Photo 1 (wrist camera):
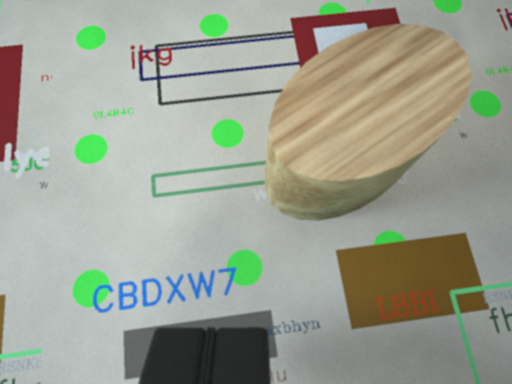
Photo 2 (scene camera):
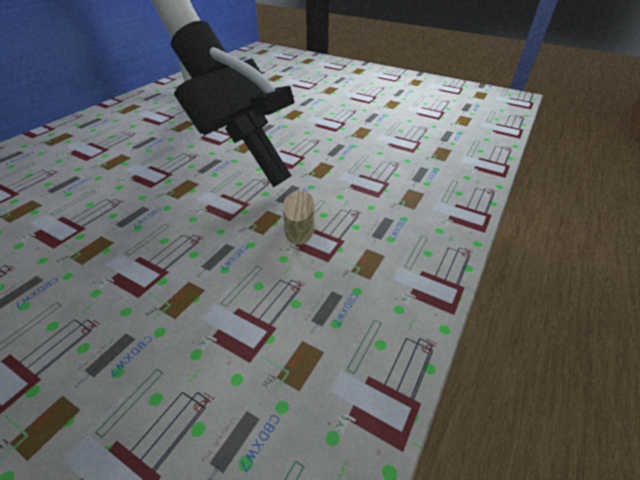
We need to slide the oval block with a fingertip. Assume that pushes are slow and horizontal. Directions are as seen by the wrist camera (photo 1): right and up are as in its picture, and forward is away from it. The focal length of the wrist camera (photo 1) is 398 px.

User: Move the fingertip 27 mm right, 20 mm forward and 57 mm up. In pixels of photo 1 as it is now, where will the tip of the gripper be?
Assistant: (302, 152)

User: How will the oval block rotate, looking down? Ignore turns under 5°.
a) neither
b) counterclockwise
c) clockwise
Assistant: c
